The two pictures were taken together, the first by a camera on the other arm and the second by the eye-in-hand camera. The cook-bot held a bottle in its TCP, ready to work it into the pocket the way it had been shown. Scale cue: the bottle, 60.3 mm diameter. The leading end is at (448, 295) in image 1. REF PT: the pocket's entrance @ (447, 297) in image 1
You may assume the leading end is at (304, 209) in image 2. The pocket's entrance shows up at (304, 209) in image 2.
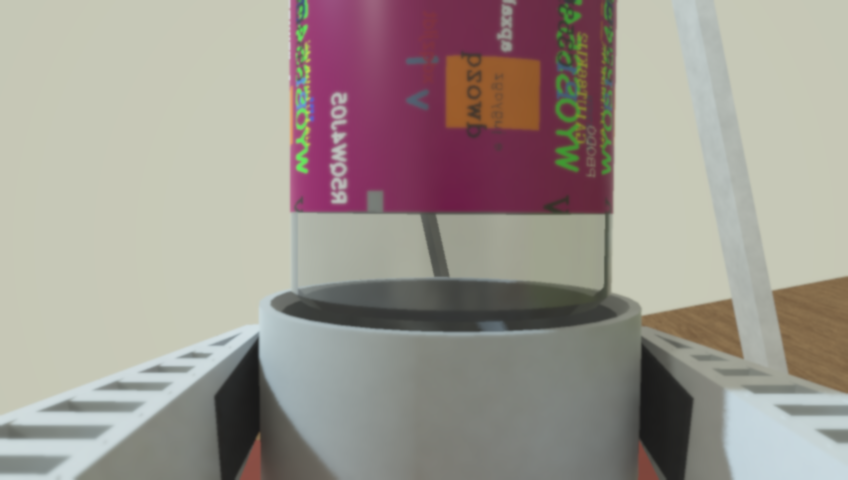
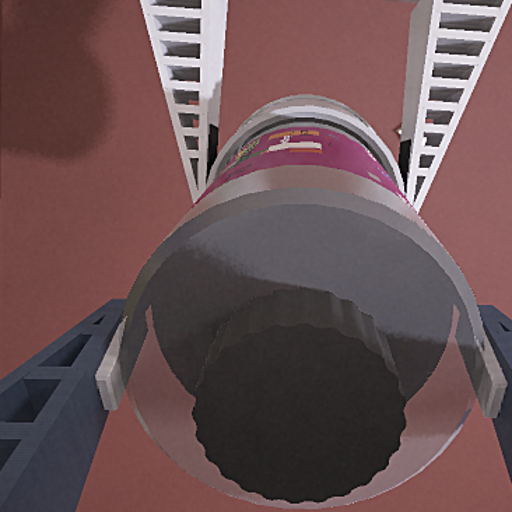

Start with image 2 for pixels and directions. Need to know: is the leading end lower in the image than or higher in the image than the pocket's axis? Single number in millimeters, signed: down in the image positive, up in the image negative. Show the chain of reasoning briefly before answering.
Leading end at (304, 209), pocket at (304, 209)
Gap along the axis ≈ 0.3 mm
Pushed straight in, it lands at (304, 208)
Its miss has a component of 1.0 px up in the image
Scale that way ≈ 2.75 px/mm
Offset = 1.0 / 2.75 = 0.4 mm
So: -0.4
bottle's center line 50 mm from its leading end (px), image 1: (450, 36)
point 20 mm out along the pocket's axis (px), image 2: (304, 225)
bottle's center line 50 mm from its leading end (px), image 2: (302, 256)
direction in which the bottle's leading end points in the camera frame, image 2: [0.02, -0.33, 0.94]
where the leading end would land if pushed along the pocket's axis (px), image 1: (448, 297)
